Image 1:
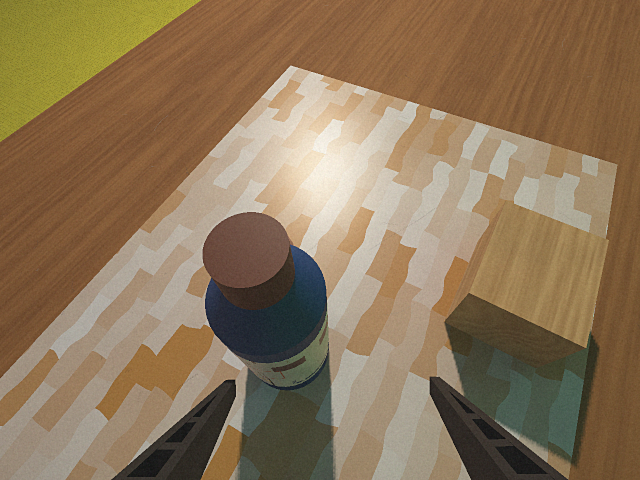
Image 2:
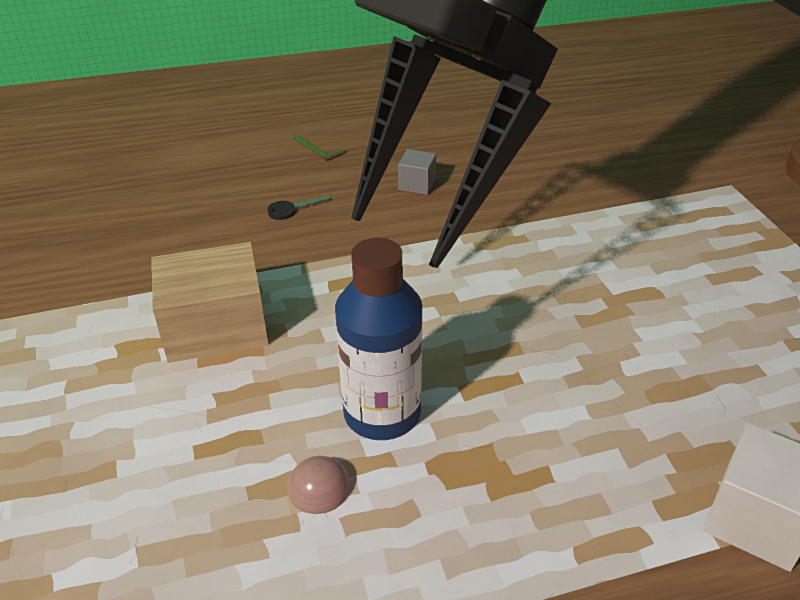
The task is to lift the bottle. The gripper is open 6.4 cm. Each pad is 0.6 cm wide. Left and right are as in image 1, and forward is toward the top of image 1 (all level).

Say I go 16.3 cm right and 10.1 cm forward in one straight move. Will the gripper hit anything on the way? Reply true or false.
false
